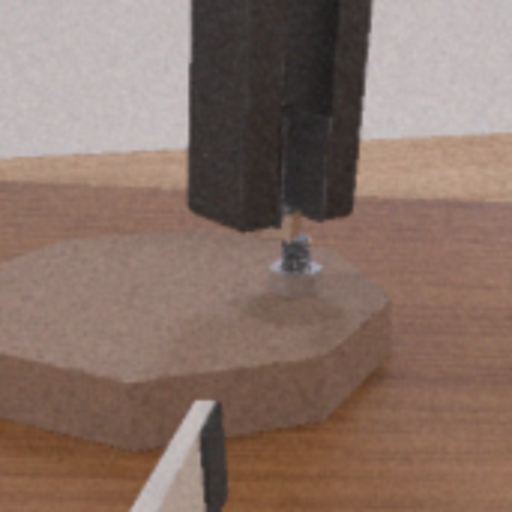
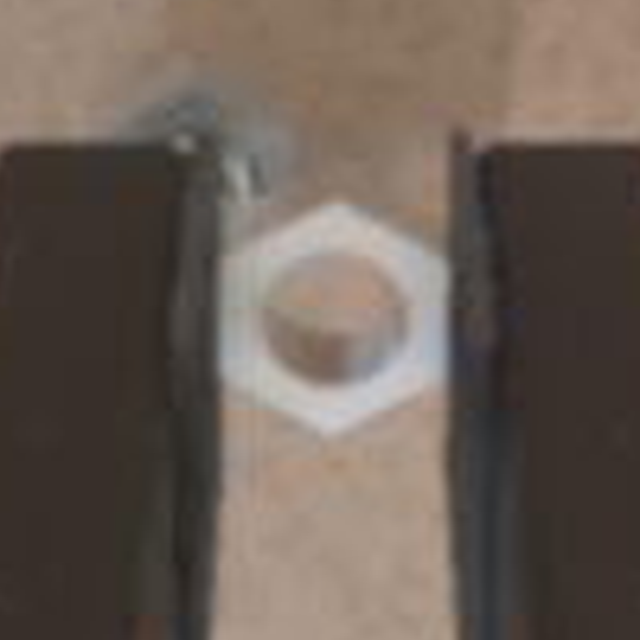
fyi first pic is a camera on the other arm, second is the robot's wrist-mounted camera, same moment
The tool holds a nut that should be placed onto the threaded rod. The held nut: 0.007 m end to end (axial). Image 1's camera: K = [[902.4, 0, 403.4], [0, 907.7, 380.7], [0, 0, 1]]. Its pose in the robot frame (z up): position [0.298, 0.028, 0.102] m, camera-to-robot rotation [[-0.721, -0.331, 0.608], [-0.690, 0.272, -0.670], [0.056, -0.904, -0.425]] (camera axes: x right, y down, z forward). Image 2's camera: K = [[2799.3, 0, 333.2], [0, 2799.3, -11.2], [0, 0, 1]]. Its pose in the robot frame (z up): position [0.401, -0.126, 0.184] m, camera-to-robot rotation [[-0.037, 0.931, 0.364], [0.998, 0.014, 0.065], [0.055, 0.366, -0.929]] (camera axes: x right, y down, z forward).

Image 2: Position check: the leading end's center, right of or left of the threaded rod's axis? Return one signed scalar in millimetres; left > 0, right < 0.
-8
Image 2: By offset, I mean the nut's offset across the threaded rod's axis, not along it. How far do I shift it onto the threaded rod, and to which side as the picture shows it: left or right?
8 mm to the left
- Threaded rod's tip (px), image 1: (295, 237)
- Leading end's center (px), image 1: (271, 233)
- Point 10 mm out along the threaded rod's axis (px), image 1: (296, 199)
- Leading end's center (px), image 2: (333, 268)
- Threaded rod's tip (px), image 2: (192, 253)
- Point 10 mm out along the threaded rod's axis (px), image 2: (194, 333)
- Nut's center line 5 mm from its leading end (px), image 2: (333, 305)
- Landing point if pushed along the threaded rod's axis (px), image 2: (331, 250)
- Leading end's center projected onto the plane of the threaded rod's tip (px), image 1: (271, 242)
